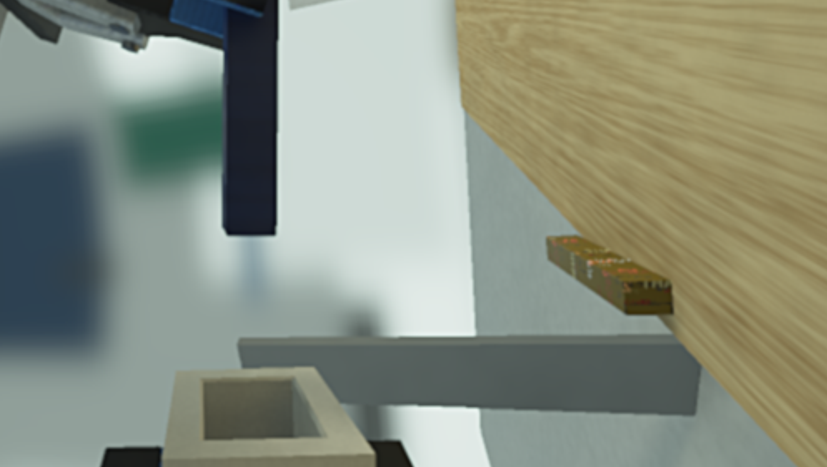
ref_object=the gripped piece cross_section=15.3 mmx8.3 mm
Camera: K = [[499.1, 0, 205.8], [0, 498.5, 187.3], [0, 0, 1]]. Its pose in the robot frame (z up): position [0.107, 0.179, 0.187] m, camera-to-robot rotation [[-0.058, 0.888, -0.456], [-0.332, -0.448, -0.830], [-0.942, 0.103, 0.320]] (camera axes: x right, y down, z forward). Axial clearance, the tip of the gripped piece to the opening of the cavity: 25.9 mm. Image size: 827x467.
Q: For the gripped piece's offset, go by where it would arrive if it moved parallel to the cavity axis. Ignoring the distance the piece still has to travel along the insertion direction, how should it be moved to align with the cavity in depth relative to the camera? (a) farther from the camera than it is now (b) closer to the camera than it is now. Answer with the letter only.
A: b
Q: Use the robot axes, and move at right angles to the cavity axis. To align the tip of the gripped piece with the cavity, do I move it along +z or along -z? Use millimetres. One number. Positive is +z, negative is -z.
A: -2.8
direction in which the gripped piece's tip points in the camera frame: [-0.01, 1.00, 0.01]
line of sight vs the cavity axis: 69°
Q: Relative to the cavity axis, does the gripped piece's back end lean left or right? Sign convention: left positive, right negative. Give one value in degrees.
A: -2
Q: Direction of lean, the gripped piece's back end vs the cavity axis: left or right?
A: right
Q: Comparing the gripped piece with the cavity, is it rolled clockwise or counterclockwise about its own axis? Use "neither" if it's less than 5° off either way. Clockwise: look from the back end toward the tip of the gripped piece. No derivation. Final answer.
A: neither
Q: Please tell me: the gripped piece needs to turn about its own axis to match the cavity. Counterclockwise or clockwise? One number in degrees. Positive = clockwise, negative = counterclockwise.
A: 0
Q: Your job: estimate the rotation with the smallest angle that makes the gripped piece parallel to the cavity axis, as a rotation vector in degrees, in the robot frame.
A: [1, 2, 2]
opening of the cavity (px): (254, 403)
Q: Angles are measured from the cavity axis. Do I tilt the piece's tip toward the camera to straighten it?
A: Yes.
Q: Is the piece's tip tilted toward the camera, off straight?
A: No.
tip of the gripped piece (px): (246, 232)
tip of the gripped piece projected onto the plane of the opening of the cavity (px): (250, 381)
